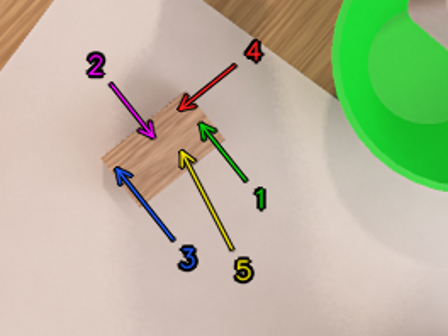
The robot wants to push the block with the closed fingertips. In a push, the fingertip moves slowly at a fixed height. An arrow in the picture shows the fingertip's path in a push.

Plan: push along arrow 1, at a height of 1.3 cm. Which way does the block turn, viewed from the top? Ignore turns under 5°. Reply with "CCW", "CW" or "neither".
CCW

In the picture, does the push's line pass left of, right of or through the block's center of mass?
Right of it

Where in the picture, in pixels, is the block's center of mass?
[162, 148]

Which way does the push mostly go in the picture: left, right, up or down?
up
